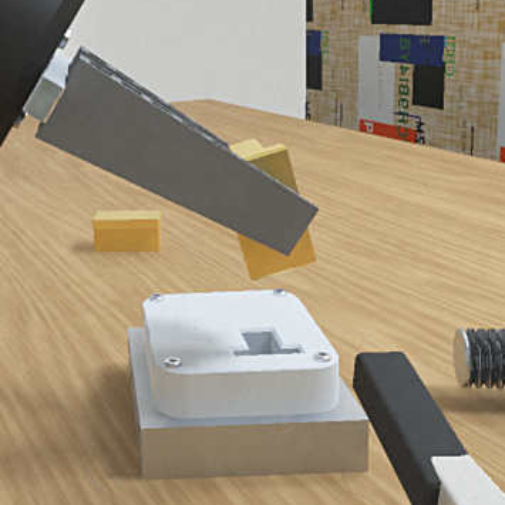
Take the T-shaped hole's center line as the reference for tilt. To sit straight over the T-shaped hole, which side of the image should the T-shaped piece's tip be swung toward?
Left
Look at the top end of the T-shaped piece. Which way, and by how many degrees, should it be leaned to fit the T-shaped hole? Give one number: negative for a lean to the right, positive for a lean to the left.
-14°
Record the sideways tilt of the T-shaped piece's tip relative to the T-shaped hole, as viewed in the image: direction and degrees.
Right, 14°
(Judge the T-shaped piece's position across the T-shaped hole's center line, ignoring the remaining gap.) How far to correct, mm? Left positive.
4.5 mm
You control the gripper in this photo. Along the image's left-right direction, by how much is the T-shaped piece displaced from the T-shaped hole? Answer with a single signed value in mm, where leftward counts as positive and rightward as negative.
-4.5 mm
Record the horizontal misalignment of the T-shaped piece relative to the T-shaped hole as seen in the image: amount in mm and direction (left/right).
4.5 mm right
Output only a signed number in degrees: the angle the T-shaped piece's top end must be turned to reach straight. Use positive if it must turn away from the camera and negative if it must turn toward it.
6
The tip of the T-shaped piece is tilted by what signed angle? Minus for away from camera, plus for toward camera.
-6°
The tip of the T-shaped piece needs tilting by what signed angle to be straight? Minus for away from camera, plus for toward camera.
+6°
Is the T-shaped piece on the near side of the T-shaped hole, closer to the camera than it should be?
Yes
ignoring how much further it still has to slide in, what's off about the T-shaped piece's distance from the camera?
it's too close
